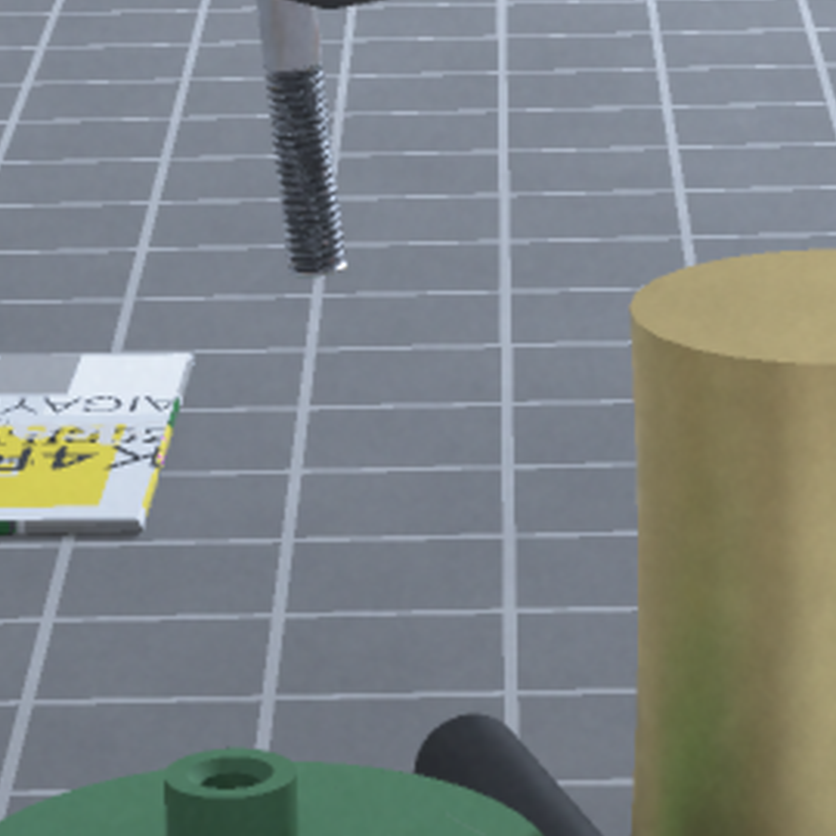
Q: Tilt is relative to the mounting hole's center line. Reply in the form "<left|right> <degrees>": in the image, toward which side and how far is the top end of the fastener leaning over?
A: left 5
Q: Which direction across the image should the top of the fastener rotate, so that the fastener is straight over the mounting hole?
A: Right
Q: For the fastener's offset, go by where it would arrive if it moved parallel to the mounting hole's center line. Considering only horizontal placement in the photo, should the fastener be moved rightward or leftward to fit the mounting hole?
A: It should be moved leftward.
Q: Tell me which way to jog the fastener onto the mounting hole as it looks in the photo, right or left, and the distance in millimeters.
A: Left, 10.7 millimeters
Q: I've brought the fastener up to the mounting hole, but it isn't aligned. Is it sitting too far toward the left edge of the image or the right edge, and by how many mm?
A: The right edge, 10.7 mm
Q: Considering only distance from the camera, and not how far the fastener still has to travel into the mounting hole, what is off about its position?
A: It is too close to the camera
